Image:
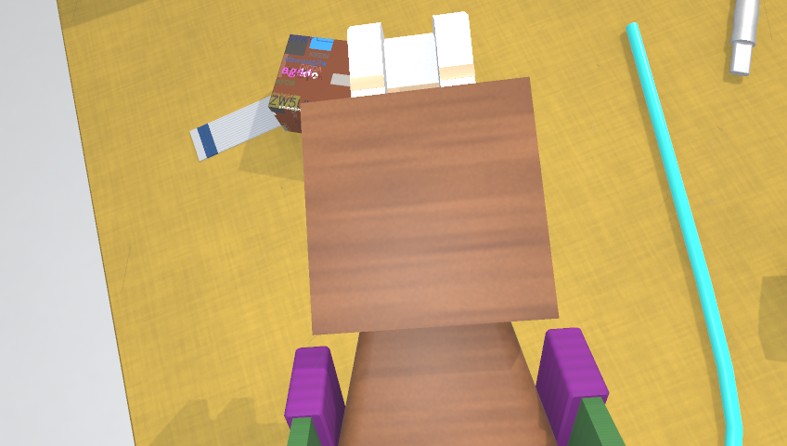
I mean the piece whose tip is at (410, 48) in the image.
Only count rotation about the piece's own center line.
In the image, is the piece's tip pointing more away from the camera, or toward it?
away
